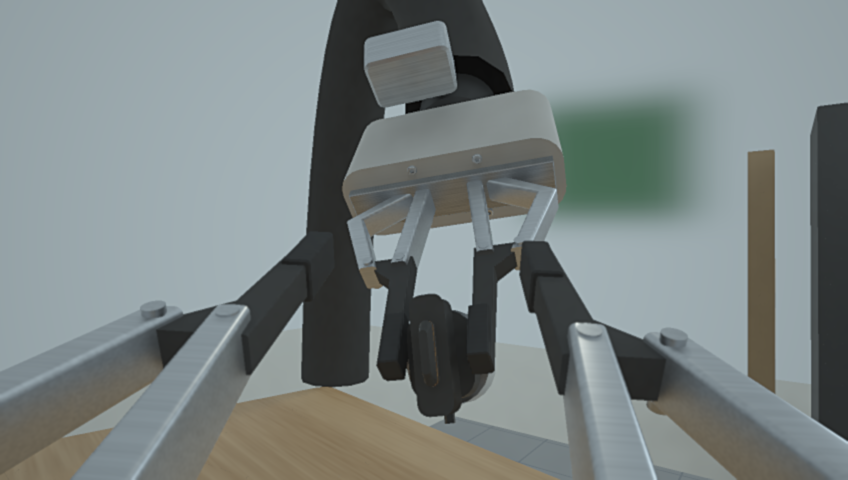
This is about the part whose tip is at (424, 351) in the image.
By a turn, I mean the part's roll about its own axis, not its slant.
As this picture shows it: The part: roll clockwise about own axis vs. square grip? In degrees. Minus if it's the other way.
-2
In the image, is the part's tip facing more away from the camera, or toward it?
toward
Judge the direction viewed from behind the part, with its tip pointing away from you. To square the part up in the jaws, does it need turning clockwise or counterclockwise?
counterclockwise
